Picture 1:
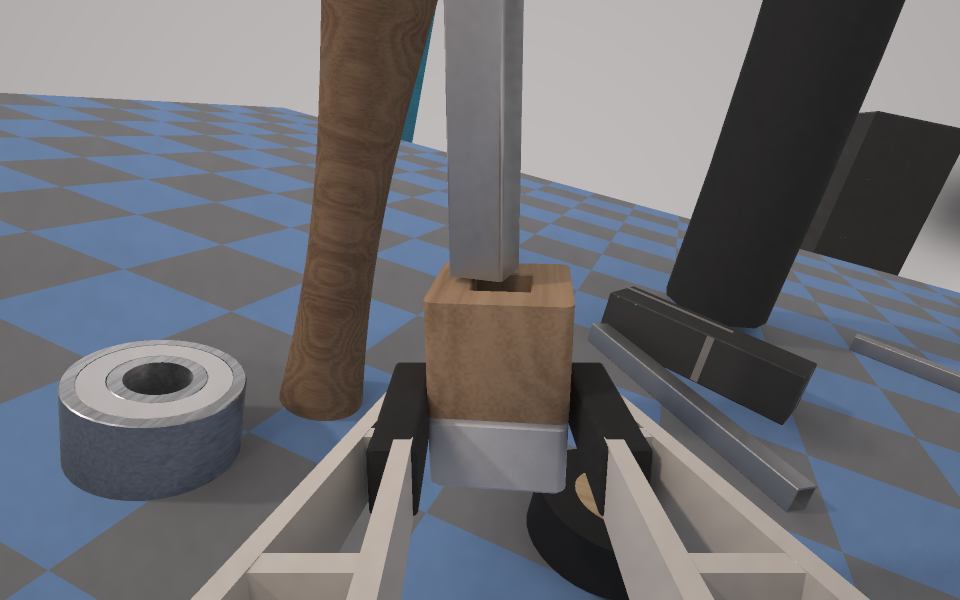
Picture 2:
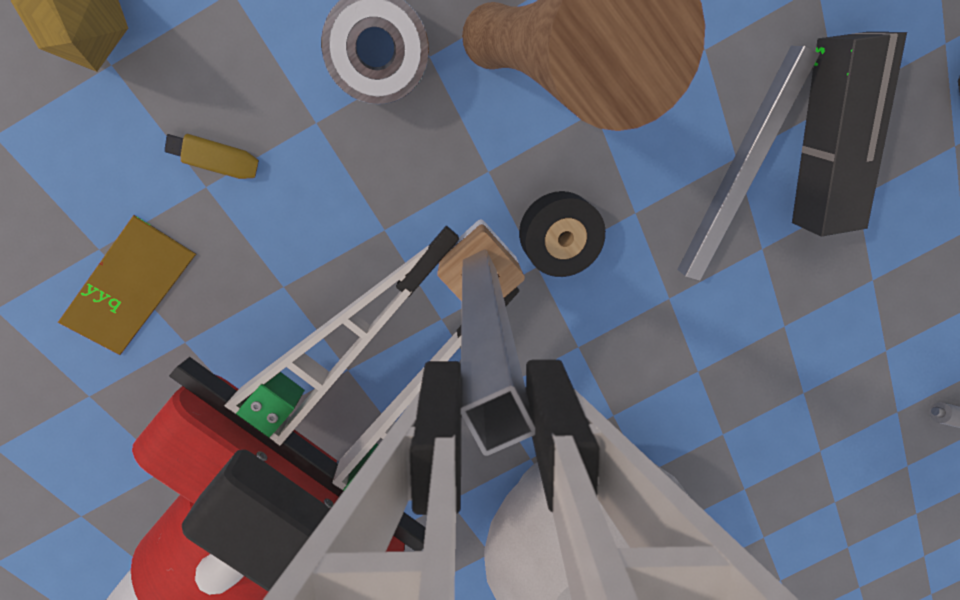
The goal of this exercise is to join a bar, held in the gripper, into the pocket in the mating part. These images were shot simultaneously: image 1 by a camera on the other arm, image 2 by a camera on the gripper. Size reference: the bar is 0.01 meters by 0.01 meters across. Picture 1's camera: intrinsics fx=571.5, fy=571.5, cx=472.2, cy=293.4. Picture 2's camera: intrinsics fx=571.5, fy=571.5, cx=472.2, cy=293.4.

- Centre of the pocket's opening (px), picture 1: (502, 281)
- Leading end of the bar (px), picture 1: (485, 271)
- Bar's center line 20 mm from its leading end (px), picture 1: (484, 158)
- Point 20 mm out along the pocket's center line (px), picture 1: (503, 167)
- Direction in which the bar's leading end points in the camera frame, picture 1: [0.01, 0.95, 0.33]
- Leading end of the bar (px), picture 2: (479, 266)
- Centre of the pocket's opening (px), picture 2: (481, 275)
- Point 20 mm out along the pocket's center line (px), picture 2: (482, 289)
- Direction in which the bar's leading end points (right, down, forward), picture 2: [-0.01, -0.26, 0.96]
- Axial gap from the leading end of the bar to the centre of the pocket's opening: 1.2 mm
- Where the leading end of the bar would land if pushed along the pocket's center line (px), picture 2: (479, 265)
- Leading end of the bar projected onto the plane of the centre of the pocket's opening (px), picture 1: (485, 277)
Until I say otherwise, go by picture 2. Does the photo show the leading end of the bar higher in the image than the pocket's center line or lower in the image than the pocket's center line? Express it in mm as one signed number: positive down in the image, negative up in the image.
-3.9
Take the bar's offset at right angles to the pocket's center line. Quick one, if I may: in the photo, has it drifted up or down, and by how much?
Up, 3.9 mm
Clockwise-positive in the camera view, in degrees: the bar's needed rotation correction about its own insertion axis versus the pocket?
-16°
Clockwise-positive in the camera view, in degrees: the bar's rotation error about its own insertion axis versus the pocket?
16°
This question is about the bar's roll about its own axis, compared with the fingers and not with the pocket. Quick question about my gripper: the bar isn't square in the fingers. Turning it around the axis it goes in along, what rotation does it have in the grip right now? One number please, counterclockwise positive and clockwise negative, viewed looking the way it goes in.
25°
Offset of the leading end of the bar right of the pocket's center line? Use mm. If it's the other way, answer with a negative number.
-0.6
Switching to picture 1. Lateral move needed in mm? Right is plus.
3.1 mm
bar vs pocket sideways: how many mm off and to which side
3.1 mm, left
